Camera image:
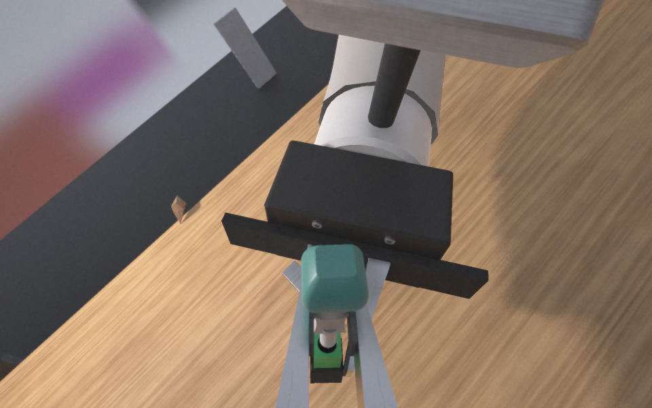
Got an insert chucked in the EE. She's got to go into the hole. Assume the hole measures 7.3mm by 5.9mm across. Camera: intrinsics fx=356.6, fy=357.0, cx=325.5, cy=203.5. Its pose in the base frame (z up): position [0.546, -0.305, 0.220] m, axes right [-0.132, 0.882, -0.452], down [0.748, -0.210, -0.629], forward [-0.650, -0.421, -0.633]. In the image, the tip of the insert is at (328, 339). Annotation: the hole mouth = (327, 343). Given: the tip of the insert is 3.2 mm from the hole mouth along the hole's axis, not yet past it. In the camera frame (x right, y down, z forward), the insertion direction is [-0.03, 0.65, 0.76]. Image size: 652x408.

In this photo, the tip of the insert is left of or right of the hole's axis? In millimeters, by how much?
Right, 0.1 mm

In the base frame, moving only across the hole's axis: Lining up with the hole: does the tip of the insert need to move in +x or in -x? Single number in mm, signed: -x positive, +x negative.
-0.2

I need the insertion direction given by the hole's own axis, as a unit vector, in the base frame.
[0.00, -0.48, -0.88]

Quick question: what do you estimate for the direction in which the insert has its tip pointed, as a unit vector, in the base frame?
[0.00, -0.48, -0.88]

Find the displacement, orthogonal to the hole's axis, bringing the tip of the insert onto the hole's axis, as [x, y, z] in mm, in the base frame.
[0.2, -0.1, 0.0]

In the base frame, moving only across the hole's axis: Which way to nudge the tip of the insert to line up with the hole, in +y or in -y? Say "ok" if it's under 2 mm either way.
ok

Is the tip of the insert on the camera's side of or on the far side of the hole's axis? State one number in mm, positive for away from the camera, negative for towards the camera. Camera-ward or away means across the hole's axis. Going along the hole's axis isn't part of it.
0.2

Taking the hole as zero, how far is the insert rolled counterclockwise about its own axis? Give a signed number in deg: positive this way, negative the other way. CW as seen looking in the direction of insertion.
2
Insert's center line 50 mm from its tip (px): (334, 274)
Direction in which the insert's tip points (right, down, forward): [-0.03, 0.65, 0.76]
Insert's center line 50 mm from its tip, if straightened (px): (333, 274)
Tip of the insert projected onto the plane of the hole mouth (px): (327, 342)
